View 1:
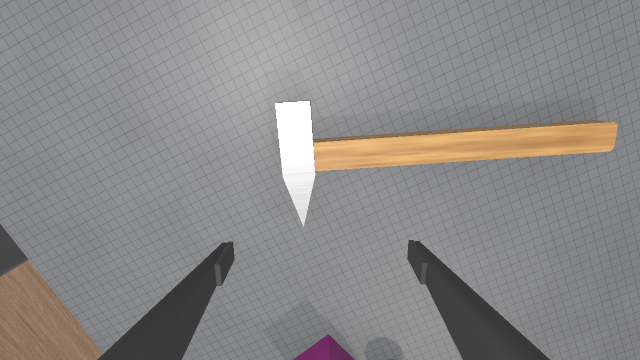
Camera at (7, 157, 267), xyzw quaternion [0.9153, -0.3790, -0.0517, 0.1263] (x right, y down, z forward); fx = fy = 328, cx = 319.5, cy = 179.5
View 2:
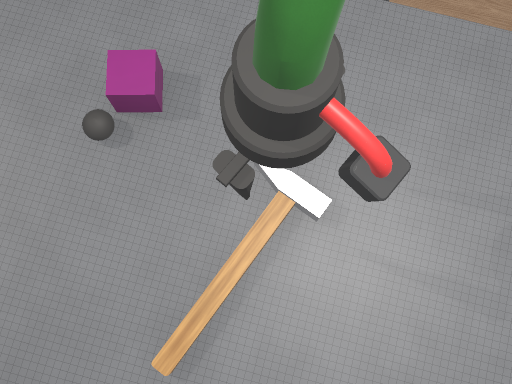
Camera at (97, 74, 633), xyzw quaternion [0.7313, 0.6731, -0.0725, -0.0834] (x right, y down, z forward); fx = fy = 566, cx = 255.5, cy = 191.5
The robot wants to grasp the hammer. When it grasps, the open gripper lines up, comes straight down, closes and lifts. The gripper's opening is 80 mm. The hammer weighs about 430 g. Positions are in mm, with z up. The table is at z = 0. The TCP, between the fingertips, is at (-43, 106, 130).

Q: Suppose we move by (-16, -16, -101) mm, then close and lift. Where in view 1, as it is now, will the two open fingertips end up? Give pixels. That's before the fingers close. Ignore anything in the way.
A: (268, 214) and (371, 214)

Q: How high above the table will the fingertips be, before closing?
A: 29 mm

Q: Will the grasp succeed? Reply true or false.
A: false

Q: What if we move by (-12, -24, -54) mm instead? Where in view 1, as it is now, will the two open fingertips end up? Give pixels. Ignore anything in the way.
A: (271, 245) and (396, 244)

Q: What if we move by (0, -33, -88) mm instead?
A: (298, 222) and (406, 221)

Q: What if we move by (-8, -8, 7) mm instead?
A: (233, 279) and (410, 278)

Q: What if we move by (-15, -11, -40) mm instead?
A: (248, 246) and (383, 244)

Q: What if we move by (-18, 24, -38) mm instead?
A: (197, 211) and (337, 210)

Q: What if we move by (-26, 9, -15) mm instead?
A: (195, 257) and (351, 256)

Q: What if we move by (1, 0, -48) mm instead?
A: (255, 211) and (388, 210)

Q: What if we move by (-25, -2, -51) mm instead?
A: (230, 239) and (358, 238)
